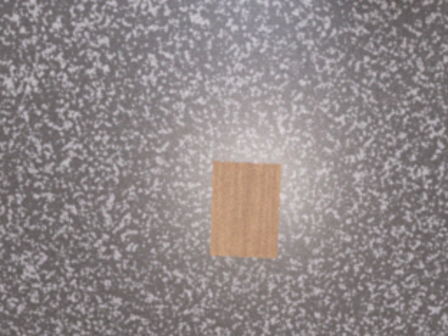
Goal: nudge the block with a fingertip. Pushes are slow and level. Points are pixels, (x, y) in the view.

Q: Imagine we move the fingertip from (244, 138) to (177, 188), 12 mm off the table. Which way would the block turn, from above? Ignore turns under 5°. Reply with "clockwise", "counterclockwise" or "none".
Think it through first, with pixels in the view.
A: In the view, it goes mostly left.
The center of mass is at (245, 209).
The push's line passes above the center of mass.
Pushing left, above the center of mass, turns it counterclockwise.
Answer: counterclockwise
